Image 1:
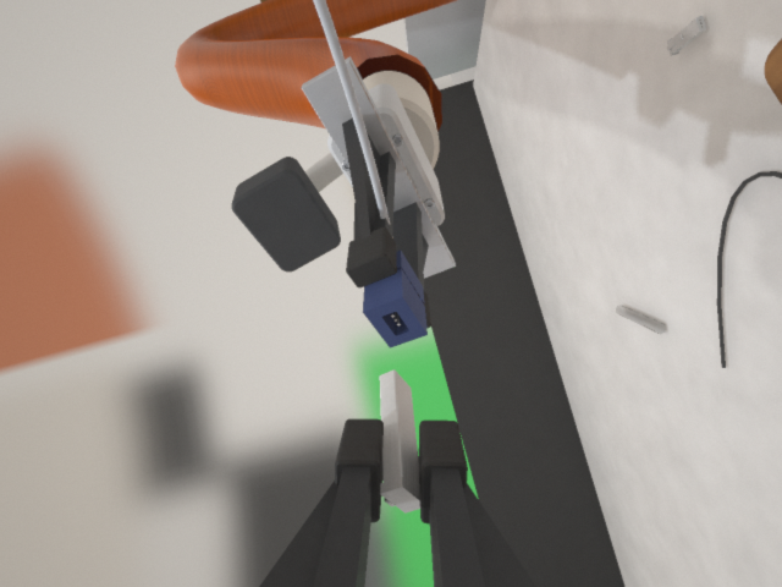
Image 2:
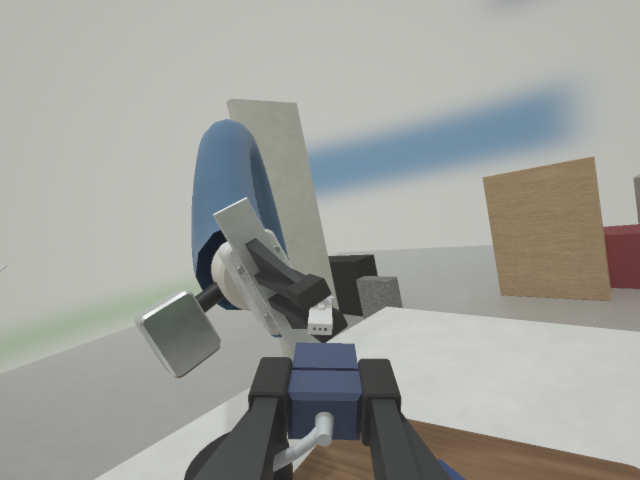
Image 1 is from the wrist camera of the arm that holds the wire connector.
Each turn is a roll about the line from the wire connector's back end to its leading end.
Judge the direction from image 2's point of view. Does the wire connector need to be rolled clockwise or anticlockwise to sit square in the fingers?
anticlockwise

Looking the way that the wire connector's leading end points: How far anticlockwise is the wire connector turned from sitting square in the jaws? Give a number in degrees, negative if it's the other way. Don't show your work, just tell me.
29

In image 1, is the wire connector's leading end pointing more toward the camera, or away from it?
away

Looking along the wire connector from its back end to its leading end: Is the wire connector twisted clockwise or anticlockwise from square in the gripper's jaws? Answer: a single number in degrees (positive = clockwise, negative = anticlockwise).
-29

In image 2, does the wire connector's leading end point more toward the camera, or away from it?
toward

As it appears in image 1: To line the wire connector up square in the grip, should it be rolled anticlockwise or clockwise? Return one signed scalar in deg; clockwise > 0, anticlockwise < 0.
29
